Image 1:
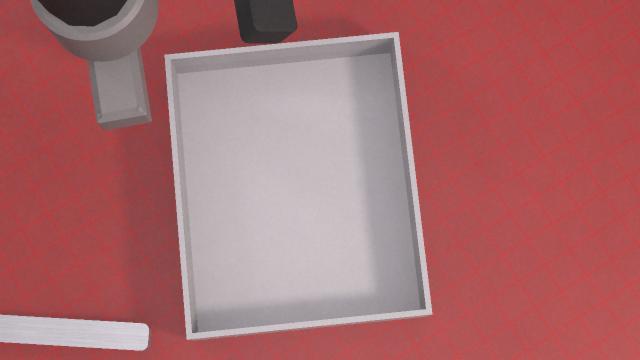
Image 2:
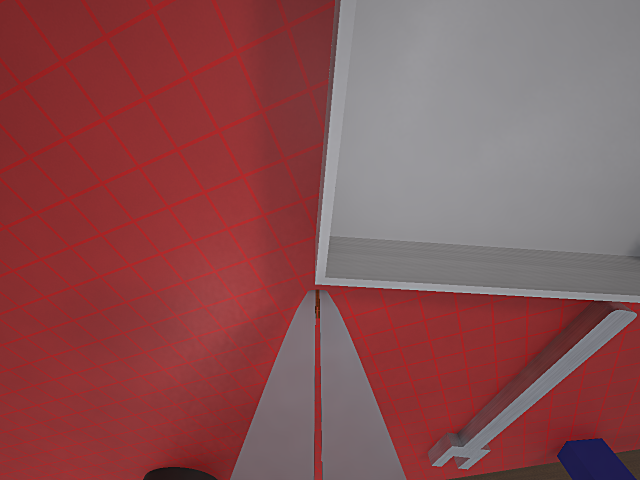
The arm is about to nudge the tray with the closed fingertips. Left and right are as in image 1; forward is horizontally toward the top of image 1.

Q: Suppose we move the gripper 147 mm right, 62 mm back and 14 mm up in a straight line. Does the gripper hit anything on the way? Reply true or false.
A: true
